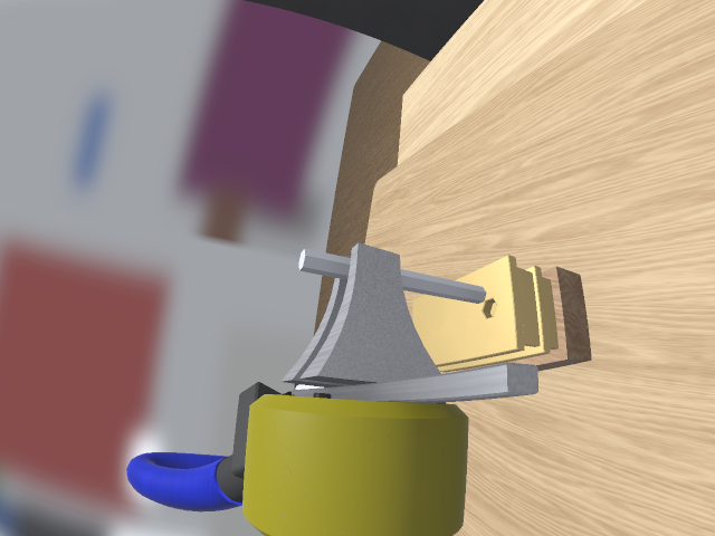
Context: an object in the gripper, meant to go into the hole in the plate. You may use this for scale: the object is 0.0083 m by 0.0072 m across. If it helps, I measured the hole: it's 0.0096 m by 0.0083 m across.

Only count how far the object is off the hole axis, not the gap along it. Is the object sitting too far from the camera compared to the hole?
Yes

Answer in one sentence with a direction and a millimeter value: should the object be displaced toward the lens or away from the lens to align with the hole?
It should be displaced 5 mm toward the lens.

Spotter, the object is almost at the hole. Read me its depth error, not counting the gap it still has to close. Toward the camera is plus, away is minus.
-5 mm

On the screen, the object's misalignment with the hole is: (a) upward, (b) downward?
(a) upward

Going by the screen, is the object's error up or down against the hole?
The error is up on the screen.

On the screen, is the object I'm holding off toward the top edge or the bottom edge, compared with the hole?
top

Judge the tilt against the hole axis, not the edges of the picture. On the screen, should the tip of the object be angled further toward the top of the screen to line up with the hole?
No

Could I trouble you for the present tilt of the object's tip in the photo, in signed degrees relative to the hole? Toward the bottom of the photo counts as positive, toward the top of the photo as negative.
-3°

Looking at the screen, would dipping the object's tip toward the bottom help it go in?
Yes
